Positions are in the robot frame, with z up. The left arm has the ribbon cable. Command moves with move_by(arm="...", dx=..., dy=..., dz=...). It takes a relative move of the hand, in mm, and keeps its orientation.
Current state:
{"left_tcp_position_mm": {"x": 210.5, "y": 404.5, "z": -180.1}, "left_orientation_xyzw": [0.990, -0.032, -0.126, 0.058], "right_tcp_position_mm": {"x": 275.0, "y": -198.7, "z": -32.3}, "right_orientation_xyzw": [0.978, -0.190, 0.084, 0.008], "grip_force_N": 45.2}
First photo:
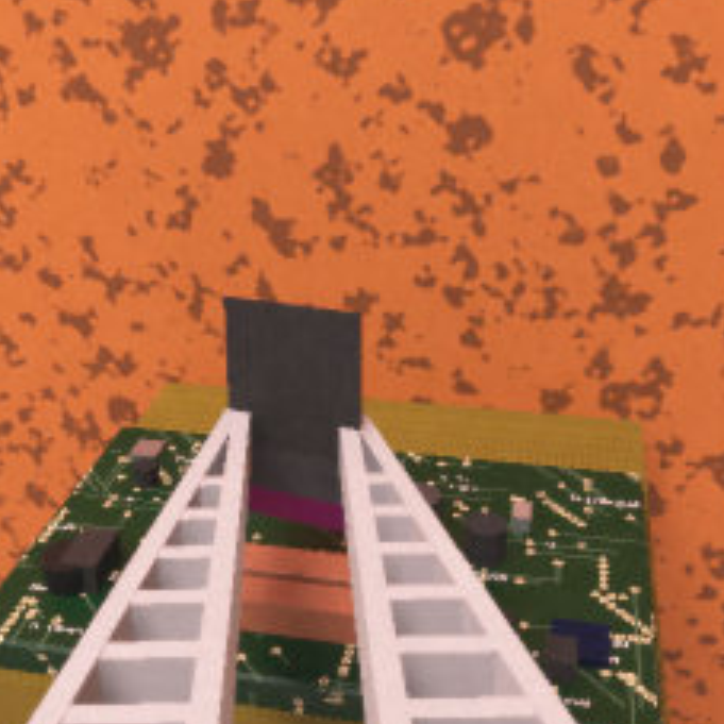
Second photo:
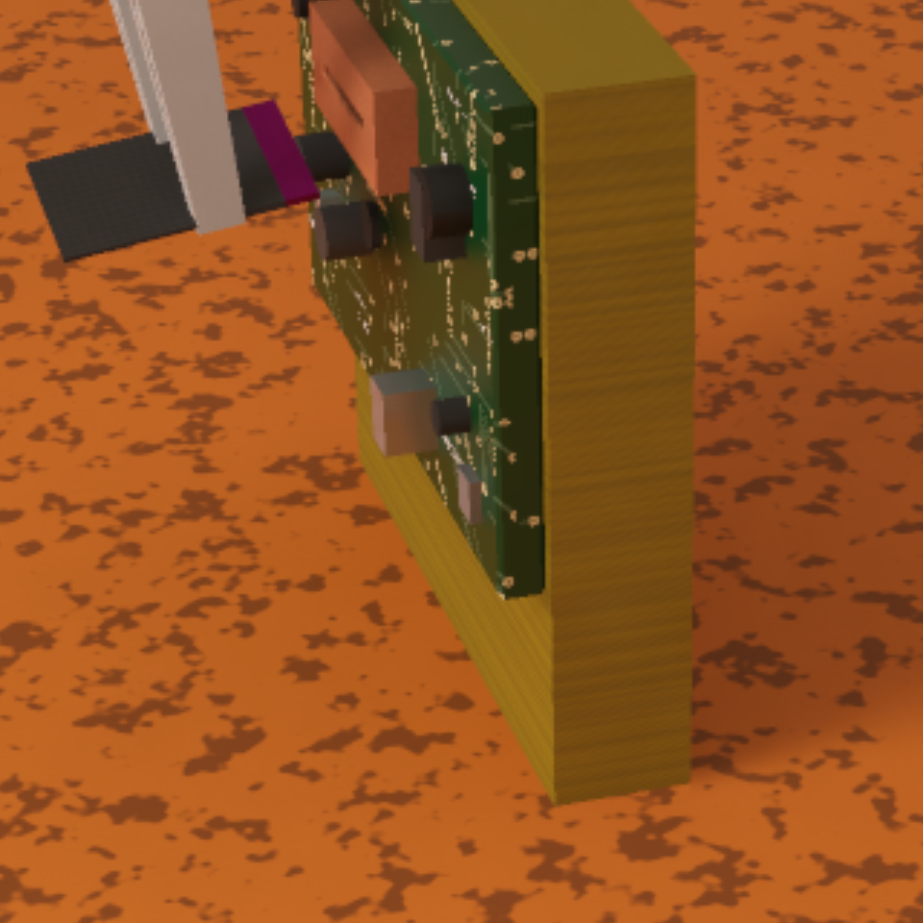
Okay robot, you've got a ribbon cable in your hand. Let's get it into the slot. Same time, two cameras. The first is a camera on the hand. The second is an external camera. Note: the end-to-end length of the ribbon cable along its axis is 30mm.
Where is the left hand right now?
{"x": 210.5, "y": 404.5, "z": -180.1}

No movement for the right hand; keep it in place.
move_by(arm="right", dx=0.0, dy=0.0, dz=0.0)

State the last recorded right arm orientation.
[0.978, -0.190, 0.084, 0.008]
